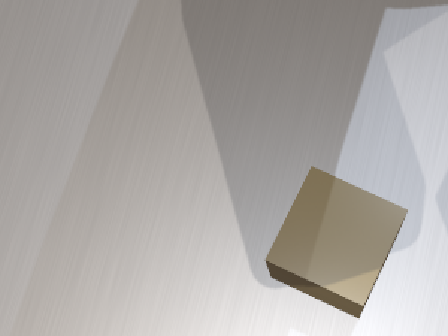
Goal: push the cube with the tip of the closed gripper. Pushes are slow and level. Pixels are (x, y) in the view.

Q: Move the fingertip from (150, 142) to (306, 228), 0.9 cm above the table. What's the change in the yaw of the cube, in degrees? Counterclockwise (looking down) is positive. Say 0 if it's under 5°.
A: 0

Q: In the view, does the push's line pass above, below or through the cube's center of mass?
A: Through it

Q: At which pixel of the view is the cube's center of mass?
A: (336, 245)

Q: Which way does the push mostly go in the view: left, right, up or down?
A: right
